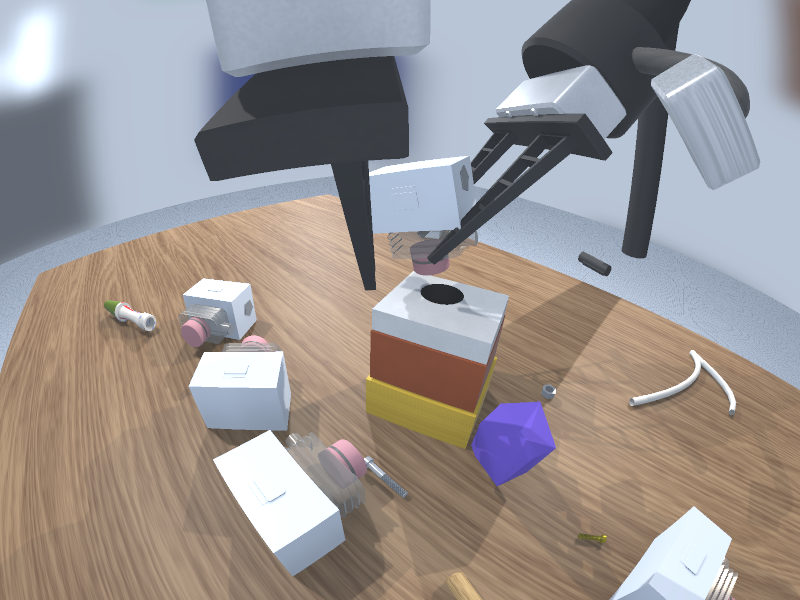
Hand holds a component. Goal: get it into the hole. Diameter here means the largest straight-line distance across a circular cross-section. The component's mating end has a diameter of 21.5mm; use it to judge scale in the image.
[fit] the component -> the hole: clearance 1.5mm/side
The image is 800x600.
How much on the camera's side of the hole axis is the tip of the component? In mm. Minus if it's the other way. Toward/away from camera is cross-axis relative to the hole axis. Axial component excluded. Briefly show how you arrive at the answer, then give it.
Lower end at (431, 267), hole at (442, 293)
Gap along the axis ≈ 8.1 mm
Pushed straight in, it lands at (430, 280)
Its miss has a component of 11.9 px away from the camera
Scale that way ≈ 0.77 px/mm
Offset = 11.9 / 0.77 = 15.5 mm
Answer: -15.5
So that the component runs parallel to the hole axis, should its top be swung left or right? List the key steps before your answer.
Lower end at (431, 267)
50 mm back along its center line: (416, 184)
If it were straight, that would be at (440, 183)
The difference has a component of 23.2 px left
At about 1.86 px/mm, that's 23.2 / 1.86 = 12.5 mm
Its top leans asin(12.5 / 50) = 14° that way, so its lower end points right
Answer: Right
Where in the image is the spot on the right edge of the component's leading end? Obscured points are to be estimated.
(449, 265)
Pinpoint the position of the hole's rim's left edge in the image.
(420, 291)
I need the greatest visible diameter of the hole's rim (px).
44 px
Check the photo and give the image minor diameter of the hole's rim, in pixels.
20 px
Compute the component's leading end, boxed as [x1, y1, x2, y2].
[414, 260, 449, 275]
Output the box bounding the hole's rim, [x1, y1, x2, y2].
[420, 283, 463, 304]
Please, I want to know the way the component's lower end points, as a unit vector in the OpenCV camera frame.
[0.19, 0.87, 0.46]
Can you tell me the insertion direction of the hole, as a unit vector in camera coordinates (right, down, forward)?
[-0.06, 0.87, 0.49]
